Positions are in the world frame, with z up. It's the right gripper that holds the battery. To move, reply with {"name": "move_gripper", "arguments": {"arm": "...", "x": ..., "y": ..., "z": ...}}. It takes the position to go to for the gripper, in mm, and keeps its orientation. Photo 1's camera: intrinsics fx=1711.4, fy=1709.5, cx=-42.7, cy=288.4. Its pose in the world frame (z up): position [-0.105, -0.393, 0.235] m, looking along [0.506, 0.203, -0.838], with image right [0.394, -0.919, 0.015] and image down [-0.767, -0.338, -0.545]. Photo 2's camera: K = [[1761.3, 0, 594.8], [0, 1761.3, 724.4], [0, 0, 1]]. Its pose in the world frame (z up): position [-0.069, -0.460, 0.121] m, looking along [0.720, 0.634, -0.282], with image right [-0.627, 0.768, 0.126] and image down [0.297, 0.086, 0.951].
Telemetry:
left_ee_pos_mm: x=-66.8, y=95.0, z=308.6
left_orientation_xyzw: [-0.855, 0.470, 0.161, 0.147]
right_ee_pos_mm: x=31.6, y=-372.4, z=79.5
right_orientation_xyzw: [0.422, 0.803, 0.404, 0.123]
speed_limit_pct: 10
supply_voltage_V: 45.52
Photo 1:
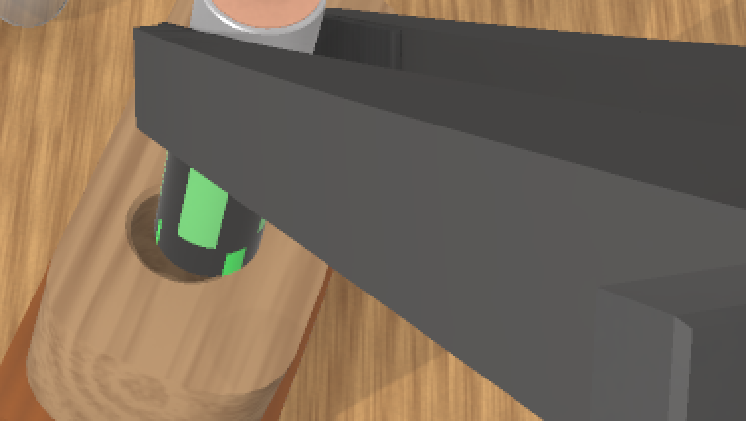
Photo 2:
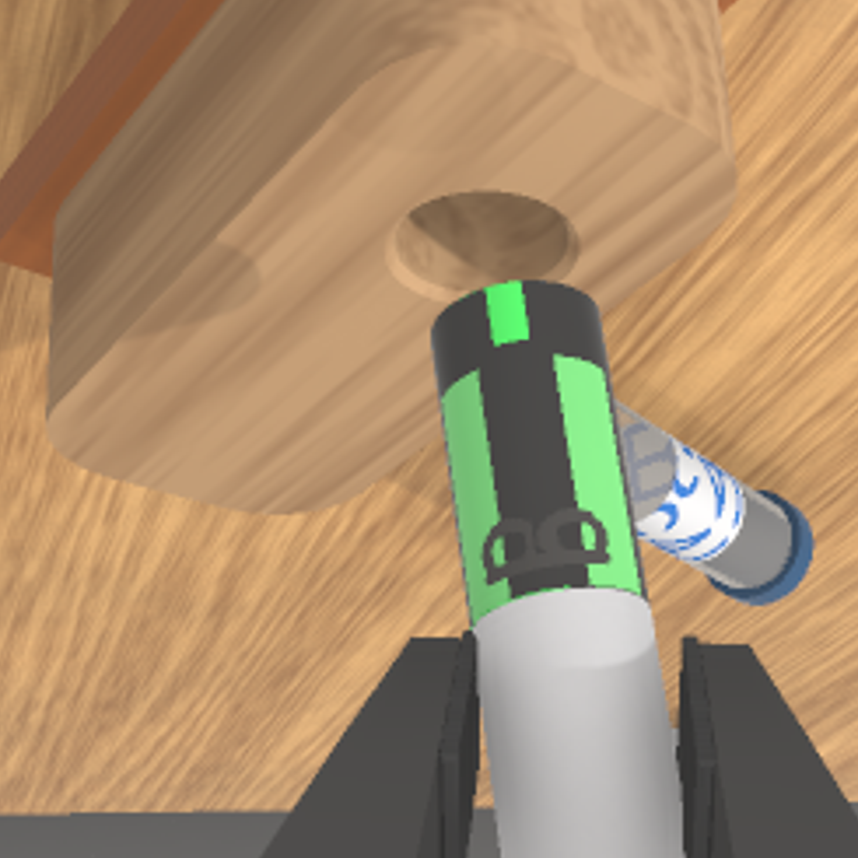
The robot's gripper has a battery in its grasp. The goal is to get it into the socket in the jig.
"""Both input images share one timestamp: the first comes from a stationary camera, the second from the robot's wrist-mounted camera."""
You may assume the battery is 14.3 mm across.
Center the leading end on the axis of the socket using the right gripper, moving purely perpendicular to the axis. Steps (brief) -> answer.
Now at x=31.6, y=-372.4, z=79.5
Move by x=8.2, y=3.2, z=0.3
x: 31.6 + 8.2 = 39.8
y: -372.4 + 3.2 = -369.2
z: 79.5 + 0.3 = 79.8
Answer: {"name": "move_gripper", "arguments": {"arm": "right", "x": 39.8, "y": -369.2, "z": 79.8}}
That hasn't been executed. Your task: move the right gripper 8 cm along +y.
{"name": "move_gripper", "arguments": {"arm": "right", "x": 31.6, "y": -292.4, "z": 79.5}}
